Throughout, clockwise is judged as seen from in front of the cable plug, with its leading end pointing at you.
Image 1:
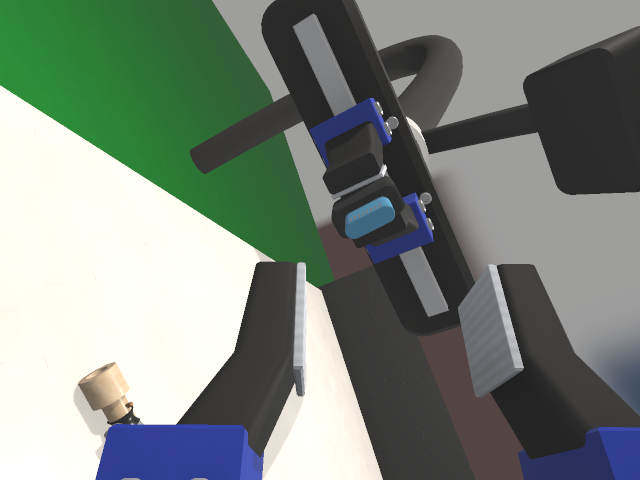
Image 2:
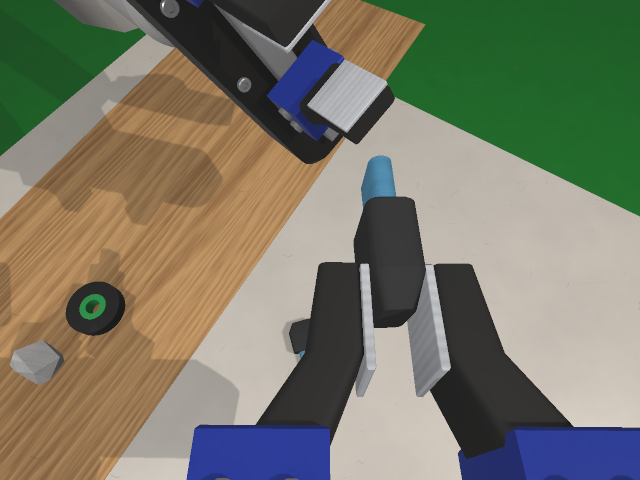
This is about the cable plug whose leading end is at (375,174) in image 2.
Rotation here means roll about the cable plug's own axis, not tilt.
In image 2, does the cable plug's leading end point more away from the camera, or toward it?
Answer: Away
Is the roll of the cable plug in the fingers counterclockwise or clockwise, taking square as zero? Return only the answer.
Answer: Counterclockwise
